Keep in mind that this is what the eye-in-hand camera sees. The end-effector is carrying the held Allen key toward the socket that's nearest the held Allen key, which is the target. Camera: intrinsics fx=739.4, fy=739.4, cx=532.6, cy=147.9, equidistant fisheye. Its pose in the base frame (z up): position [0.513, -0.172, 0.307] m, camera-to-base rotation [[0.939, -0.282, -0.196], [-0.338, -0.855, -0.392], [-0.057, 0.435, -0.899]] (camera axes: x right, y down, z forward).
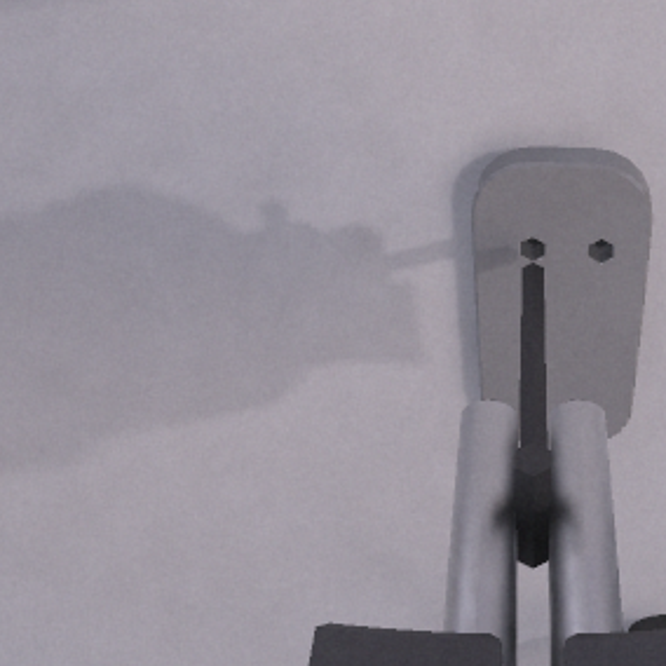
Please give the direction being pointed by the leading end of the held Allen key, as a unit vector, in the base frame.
[-0.03, 0.09, -1.00]

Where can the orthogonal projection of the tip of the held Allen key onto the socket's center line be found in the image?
(530, 269)

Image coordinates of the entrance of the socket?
(532, 249)

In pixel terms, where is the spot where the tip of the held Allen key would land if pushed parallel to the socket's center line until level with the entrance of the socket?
(535, 251)

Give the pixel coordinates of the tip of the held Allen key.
(533, 271)

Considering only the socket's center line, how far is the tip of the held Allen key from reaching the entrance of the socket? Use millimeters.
6 mm

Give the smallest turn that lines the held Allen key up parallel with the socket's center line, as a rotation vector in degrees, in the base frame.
[-5, -2, 0]

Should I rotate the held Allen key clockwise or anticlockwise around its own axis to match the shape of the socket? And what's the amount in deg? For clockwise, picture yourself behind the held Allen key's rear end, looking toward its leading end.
Can't tell exactly from this view: somewhere between 22.0° clockwise and 5.0° anticlockwise. I'd look again from closer, or from another side.

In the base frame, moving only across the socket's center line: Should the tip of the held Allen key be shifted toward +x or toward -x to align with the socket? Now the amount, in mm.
0 mm

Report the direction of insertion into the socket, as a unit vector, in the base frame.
[0.00, 0.00, -1.00]

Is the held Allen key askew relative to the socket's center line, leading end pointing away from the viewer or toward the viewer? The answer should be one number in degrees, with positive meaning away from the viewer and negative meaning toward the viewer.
-3.9

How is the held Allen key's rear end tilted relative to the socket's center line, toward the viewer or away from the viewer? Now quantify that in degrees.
3.9° away

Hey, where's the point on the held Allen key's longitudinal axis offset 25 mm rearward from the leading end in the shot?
(533, 378)

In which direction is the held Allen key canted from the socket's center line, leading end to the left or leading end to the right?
Left

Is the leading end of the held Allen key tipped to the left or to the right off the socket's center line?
Left

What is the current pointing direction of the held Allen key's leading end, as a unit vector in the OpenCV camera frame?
[0.00, -0.50, 0.87]
